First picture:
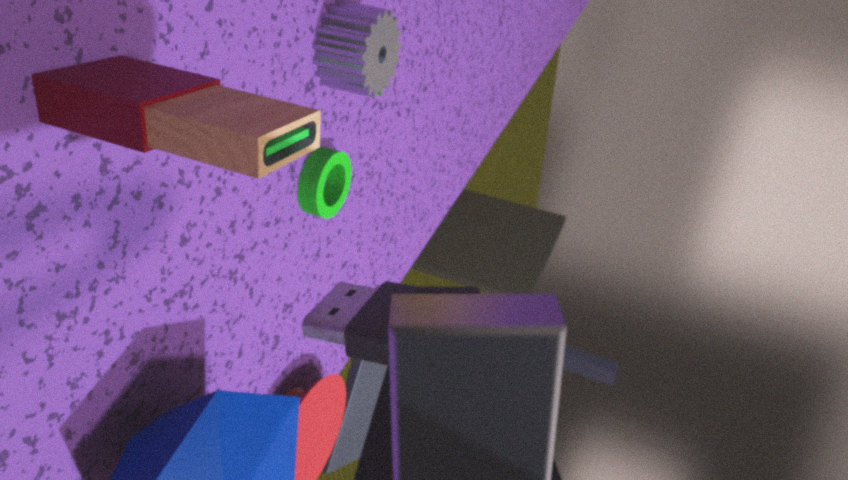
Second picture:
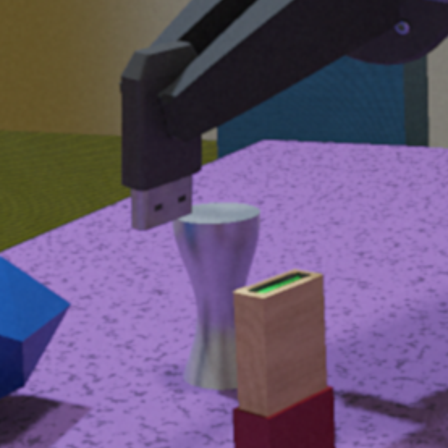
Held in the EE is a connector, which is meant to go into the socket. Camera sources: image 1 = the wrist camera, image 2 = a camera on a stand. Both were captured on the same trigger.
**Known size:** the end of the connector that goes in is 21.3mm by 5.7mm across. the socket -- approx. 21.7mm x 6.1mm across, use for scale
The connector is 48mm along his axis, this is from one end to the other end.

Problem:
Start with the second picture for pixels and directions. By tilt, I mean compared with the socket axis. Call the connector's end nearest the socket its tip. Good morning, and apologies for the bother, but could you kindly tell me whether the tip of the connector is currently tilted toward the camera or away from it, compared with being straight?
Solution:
Away
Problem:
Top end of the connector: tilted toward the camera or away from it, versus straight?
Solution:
Toward
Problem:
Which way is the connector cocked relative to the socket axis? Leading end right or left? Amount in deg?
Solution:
3° left
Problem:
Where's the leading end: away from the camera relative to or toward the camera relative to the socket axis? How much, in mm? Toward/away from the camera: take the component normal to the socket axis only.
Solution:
28.0 mm away
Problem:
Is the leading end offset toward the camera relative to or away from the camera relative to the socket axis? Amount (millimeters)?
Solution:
28.0 mm away
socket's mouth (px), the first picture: (291, 142)
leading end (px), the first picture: (322, 308)
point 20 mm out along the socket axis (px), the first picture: (368, 163)
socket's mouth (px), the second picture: (279, 282)
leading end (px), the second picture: (162, 220)
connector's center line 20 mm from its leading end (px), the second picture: (162, 150)
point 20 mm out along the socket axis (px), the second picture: (276, 205)
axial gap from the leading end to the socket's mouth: 10.8 mm
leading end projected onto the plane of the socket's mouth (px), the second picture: (164, 258)
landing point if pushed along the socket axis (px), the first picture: (286, 295)
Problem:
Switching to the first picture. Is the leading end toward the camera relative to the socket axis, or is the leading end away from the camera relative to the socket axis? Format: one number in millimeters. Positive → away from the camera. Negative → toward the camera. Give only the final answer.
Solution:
20.4
